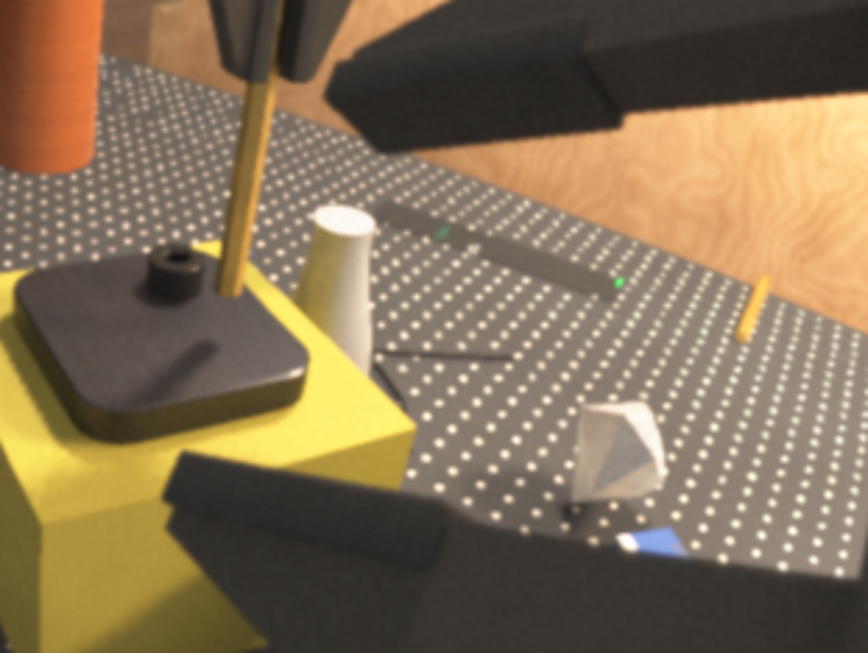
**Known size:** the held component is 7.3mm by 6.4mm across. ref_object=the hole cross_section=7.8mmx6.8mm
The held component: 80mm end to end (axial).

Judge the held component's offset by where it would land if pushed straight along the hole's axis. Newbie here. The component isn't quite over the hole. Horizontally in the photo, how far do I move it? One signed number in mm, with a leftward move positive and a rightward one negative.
+15 mm
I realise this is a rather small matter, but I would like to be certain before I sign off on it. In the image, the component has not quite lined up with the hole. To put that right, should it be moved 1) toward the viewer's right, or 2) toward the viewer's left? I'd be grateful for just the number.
2
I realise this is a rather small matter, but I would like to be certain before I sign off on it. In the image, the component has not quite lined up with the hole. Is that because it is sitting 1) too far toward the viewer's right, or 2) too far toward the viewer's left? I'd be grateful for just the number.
1
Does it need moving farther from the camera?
Yes.
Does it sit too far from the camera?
No.
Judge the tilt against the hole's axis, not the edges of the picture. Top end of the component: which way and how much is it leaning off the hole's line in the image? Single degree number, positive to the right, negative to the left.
3°
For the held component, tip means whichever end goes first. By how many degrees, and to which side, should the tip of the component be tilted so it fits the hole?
3° to the right
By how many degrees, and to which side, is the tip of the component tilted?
3° to the left
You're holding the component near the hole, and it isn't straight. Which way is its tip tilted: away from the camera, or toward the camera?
toward
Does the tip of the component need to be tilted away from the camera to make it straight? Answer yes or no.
yes
